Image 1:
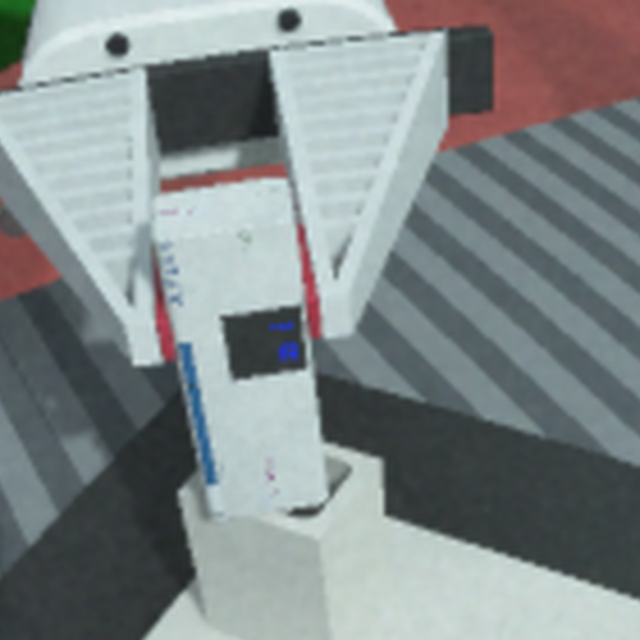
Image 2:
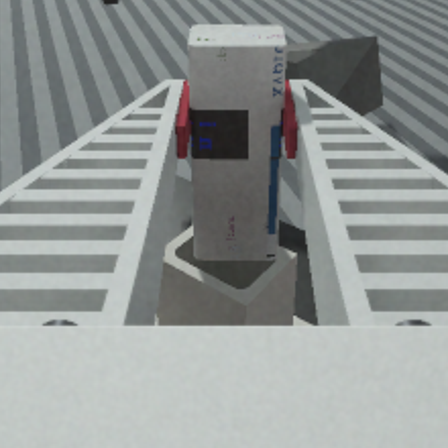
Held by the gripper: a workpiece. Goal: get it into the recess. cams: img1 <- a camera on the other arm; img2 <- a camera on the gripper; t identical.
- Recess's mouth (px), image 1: [279, 475]
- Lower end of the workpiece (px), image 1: [266, 485]
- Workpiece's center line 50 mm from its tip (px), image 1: [226, 236]
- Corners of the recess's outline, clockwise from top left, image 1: [249, 432], [358, 465], [312, 523], [200, 486]
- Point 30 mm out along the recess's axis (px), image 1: [258, 336]
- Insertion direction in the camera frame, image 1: [0.07, 0.66, 0.75]
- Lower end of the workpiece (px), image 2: [235, 242]
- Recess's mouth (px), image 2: [225, 254]
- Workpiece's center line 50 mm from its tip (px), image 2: [236, 57]
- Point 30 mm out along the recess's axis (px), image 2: [225, 149]
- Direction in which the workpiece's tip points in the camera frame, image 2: [-0.01, 0.91, 0.42]
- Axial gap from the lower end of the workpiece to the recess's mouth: 1.2 mm
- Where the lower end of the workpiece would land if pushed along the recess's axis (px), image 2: [235, 246]
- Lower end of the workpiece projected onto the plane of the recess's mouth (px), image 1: [266, 490]
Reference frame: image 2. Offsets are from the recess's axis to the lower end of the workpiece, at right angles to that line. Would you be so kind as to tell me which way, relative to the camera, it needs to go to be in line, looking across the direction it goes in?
Toward the camera
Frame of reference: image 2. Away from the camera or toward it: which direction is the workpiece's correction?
Toward the camera.
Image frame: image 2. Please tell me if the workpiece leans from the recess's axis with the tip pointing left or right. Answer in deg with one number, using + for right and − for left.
0.0
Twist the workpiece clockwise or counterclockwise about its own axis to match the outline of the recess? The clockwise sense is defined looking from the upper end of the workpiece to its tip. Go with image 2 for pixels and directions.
Clockwise
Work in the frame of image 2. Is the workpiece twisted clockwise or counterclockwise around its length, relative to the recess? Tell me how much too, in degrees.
Counterclockwise, 36.6 deg
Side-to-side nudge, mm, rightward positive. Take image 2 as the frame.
-2.5 mm
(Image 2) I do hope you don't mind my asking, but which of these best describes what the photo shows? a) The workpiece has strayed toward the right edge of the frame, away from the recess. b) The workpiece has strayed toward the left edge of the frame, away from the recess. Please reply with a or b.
a
